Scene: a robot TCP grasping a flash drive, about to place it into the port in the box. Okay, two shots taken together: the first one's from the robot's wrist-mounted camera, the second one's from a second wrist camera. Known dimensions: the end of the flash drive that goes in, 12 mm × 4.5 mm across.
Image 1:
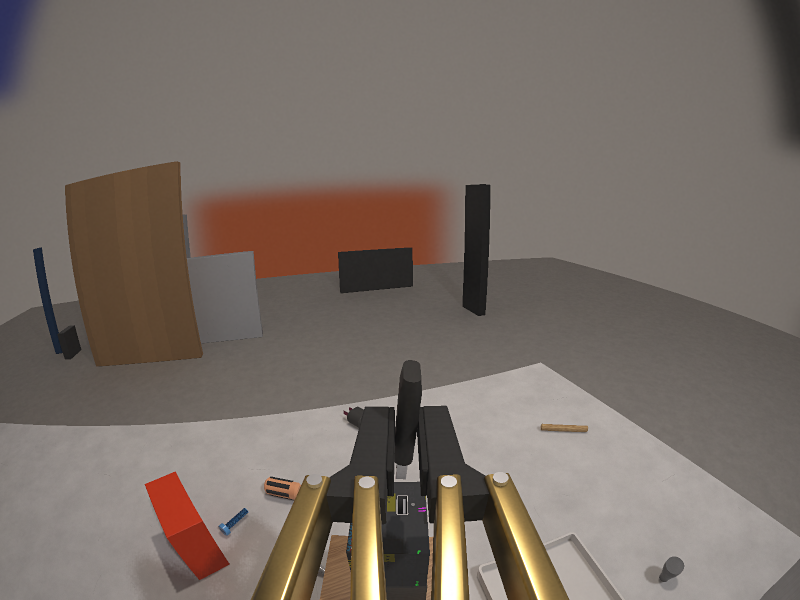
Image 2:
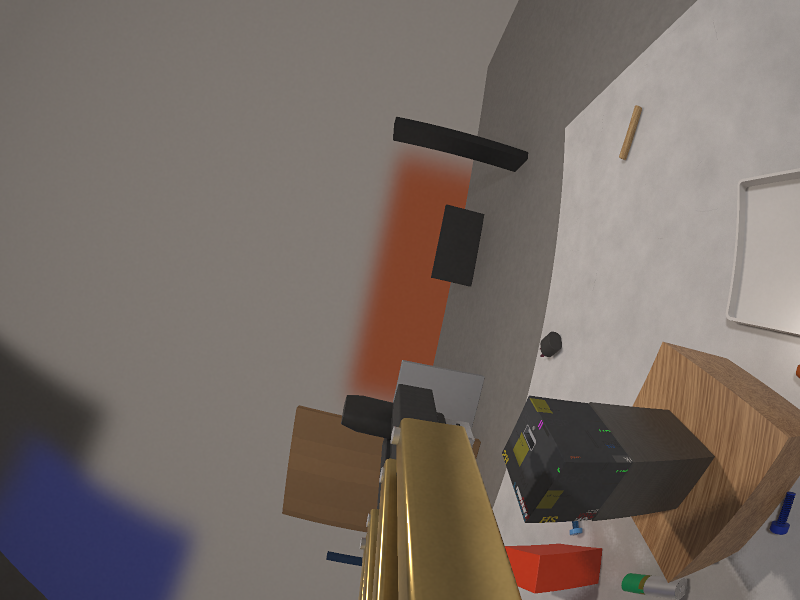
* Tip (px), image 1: (400, 469)
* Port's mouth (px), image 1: (402, 505)
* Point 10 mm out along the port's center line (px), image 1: (402, 492)
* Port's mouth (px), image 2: (529, 437)
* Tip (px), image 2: (469, 435)
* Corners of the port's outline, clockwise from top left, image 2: (527, 424), (536, 442), (531, 450), (523, 433)
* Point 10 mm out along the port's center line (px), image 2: (509, 435)
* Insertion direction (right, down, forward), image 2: [0.98, 0.21, 0.05]
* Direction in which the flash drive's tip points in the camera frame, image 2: [0.95, 0.27, 0.13]
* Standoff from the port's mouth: 28.8 mm
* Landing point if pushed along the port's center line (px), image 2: (530, 441)
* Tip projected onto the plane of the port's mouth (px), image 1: (401, 508)

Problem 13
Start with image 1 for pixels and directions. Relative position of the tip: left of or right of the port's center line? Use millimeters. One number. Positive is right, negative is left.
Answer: -0.6

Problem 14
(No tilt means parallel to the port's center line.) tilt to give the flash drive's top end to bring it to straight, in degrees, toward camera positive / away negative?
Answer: -4°

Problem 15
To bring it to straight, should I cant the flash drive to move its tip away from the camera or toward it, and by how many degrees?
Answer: Tip toward the camera, 4°

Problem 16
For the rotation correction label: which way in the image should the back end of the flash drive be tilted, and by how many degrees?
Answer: Left, 5°

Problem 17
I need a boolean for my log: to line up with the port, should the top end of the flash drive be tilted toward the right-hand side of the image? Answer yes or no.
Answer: no
